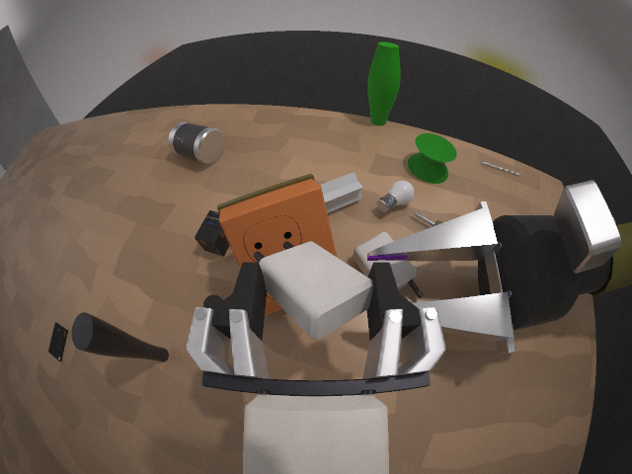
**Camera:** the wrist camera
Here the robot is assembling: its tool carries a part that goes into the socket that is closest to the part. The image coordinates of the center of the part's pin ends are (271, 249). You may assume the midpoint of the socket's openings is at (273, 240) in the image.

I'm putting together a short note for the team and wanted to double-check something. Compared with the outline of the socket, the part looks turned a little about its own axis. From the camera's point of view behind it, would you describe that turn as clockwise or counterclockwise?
Clockwise

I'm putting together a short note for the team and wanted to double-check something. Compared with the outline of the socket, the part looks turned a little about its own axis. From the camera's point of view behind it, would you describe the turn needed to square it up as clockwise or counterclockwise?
Counterclockwise

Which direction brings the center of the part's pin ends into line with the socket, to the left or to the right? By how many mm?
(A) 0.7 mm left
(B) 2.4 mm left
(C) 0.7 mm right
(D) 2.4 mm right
D

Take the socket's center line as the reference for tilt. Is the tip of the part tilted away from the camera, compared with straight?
No

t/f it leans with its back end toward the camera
false

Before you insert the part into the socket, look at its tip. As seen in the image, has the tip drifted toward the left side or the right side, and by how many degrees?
The left side, 20 degrees

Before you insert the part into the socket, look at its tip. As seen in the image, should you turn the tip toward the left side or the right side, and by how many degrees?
The right side, 20 degrees

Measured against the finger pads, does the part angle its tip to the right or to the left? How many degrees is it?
left, 38 degrees
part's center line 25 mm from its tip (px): (296, 270)
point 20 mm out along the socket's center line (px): (278, 256)
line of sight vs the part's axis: 40 degrees
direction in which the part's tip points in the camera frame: [-0.61, -0.38, 0.69]
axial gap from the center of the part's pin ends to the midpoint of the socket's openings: 11.5 mm
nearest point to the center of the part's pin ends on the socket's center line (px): (276, 249)
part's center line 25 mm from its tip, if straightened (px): (279, 273)
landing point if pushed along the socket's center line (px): (268, 240)
